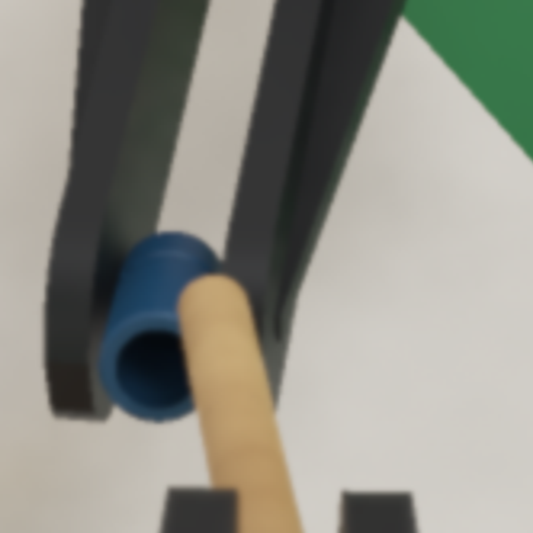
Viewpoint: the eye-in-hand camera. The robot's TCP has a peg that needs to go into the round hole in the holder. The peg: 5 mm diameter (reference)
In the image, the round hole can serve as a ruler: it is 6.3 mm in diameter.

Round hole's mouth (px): [157, 369]
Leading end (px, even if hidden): [212, 304]
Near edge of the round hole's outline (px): [163, 329]
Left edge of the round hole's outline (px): [115, 362]
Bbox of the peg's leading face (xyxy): [186, 280, 237, 327]
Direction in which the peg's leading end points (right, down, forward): [-0.12, -0.44, 0.89]
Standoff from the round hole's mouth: 2.7 mm
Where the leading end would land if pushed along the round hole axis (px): [213, 293]
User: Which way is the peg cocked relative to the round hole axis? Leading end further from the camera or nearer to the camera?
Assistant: Nearer
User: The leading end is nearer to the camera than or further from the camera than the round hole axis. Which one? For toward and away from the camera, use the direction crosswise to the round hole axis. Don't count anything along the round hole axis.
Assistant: Nearer
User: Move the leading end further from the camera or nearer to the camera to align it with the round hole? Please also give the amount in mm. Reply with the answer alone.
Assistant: Further, 6.4 mm
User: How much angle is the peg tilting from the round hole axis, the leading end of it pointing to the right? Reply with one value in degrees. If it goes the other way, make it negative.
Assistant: -8
